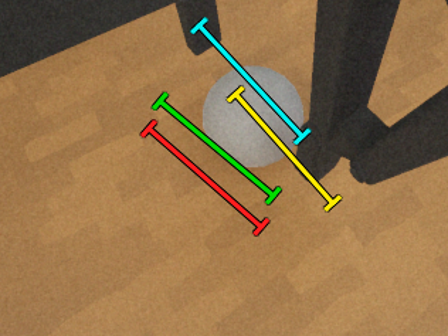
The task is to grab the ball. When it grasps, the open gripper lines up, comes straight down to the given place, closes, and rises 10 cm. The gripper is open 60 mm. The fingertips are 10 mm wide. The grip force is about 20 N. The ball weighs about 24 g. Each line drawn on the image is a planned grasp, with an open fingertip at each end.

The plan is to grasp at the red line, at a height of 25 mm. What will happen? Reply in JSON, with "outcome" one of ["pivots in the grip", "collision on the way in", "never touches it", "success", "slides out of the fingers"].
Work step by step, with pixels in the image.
Open fingertips: (148, 128) and (261, 226)
Way in: clear.
Between the pads: nothing. They close 7 mm to the side of it.
Answer: {"outcome": "never touches it"}
